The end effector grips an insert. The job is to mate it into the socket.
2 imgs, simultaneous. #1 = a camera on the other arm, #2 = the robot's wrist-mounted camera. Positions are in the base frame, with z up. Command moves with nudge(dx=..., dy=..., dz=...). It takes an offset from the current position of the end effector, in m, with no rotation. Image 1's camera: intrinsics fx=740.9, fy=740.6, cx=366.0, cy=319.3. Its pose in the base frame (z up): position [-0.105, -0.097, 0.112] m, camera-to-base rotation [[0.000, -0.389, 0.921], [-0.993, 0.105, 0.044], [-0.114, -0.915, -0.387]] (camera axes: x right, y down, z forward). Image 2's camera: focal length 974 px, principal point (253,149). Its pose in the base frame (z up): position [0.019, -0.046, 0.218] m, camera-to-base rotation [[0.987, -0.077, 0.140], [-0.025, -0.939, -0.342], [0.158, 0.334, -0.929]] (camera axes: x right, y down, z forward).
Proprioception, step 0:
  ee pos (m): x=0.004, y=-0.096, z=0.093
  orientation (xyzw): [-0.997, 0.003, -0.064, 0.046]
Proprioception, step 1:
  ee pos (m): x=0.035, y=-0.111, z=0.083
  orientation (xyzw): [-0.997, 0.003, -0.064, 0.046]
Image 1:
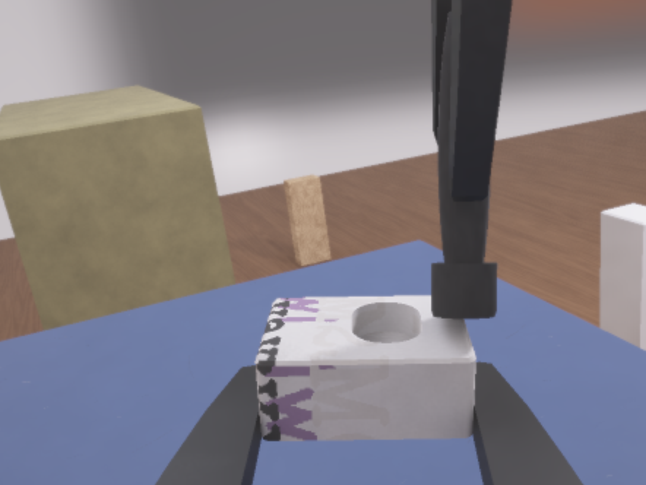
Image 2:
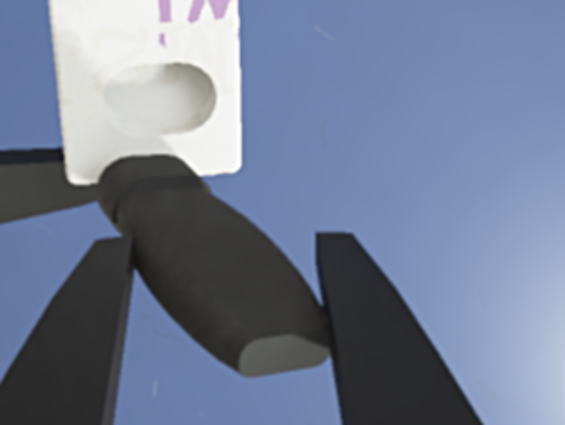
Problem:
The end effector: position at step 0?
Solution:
x=0.004, y=-0.096, z=0.093
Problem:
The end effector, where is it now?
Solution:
x=0.035, y=-0.111, z=0.083
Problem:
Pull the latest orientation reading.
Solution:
[-0.997, 0.003, -0.064, 0.046]
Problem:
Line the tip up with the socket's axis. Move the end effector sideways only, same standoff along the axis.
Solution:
nudge(dx=0.004, dy=0.015, dz=0.001)
